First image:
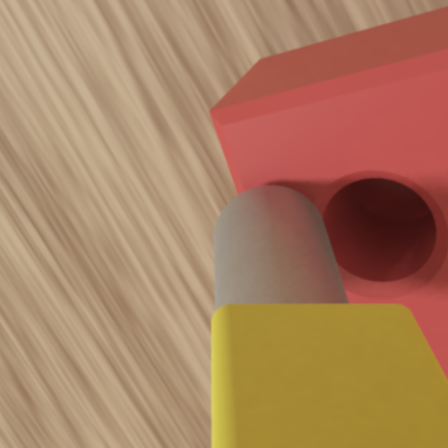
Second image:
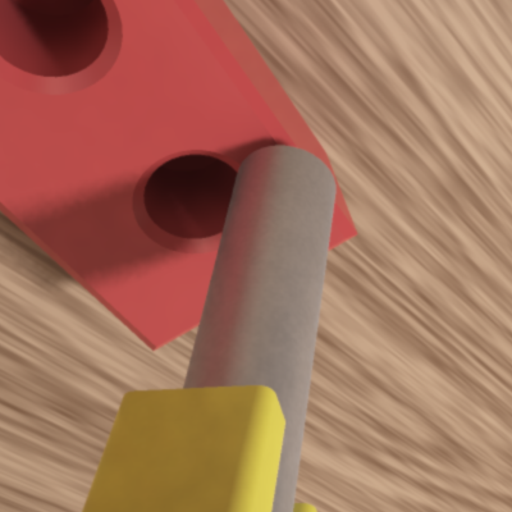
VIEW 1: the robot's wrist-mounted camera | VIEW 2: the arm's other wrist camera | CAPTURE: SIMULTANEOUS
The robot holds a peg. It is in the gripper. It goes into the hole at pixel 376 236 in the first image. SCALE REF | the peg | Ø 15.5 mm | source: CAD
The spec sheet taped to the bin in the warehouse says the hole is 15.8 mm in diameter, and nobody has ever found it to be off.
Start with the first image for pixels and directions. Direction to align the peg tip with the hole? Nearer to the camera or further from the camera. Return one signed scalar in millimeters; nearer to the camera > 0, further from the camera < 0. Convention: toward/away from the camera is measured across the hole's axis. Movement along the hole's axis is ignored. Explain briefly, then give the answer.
The first image: tip at [269, 238], hole at [376, 236]
The second image: tip at [286, 185], hole at [196, 204]
Let g be the gap along the axis, d the offset away from the first image's camera, and s the offset to the right in the first image
s ≈ -13.0 mm
In the first image it looks 5.0 mm out along the axis: 0.44 g + 0.89 d + 0.1 s = 5.0
In the second image it looks -1.0 mm out along the axis: 0.55 g - 0.82 d - 0.18 s = -1.0
Solving: g = 2.6 mm, d = 5.8 mm
So: 5.8

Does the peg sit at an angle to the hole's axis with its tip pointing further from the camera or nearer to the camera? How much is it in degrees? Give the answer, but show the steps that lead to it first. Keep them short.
Tip at [269, 238]
10 mm back along its center line: [274, 267]
If it were straight, that would be at [250, 270]
The difference has a component of 11.2 px nearer to the camera
At about 6.66 px/mm, that's 11.2 / 6.66 = 1.7 mm
Its tail end leans asin(1.7 / 10) = 10° that way, so its tip points further from the camera
So: 10° further

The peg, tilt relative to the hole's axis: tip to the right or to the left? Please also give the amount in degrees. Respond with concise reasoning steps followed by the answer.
Tip at [269, 238]
10 mm back along its center line: [274, 267]
If it were straight, that would be at [250, 270]
The difference has a component of 20.1 px to the right
At about 7.76 px/mm, that's 20.1 / 7.76 = 2.6 mm
Its tail end leans asin(2.6 / 10) = 15° that way, so its tip points to the left
So: 15° left
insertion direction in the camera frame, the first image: [0.30, -0.41, 0.86]
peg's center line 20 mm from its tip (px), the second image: [269, 274]
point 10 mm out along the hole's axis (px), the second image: [203, 240]
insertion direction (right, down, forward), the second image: [-0.29, -0.64, 0.71]
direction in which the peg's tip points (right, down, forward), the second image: [0.00, -0.74, 0.67]
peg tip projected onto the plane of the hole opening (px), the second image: [284, 177]
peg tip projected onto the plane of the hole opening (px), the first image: [273, 230]

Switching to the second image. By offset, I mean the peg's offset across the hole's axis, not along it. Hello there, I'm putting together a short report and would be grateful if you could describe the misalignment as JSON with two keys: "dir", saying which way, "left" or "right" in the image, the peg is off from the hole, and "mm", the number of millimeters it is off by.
{"dir": "right", "mm": 14.2}

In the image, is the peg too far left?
No

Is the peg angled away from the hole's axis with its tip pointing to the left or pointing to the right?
right
